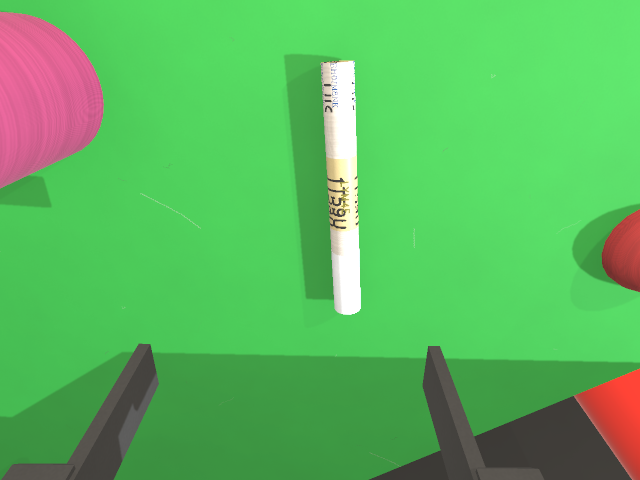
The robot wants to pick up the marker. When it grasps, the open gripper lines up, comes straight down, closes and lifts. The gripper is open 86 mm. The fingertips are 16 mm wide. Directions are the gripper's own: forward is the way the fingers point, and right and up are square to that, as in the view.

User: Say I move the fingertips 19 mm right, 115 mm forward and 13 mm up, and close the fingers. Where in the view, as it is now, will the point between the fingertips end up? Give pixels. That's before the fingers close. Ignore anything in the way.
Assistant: (338, 200)

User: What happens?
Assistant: It's held firmly, and lifts cleanly.
